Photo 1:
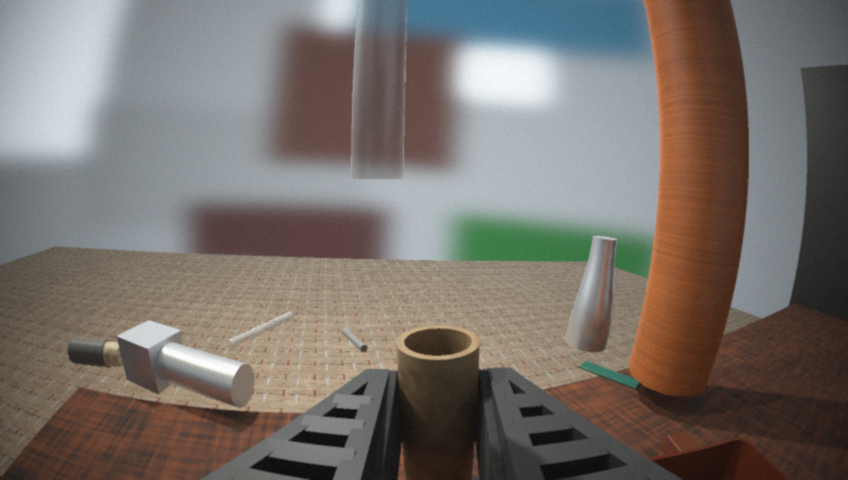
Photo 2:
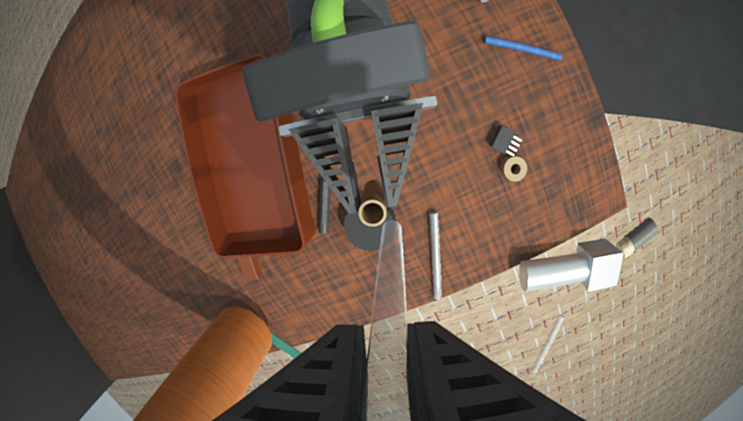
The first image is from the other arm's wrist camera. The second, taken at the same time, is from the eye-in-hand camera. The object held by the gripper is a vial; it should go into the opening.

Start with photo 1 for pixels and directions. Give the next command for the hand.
Tilt the vial's back end 2° further from the camera, pivoting on its tip. Shift the vial 9 mm to the right. Then slide it straight in.
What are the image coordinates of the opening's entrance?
[438, 340]
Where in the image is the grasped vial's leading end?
[377, 179]
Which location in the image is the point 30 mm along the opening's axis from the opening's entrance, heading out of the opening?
[435, 166]
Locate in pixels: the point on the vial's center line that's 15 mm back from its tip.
[378, 89]
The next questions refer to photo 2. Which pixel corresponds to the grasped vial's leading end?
[391, 228]
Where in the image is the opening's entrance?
[372, 213]
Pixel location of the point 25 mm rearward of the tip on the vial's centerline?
[391, 251]
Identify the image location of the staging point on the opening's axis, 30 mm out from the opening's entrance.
[370, 235]
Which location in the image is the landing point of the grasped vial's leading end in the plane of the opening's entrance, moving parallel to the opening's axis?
[389, 209]
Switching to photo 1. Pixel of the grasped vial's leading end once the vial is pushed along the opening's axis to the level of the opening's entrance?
[384, 342]
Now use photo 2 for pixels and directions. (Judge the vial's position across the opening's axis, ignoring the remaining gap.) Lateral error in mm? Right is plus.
9 mm
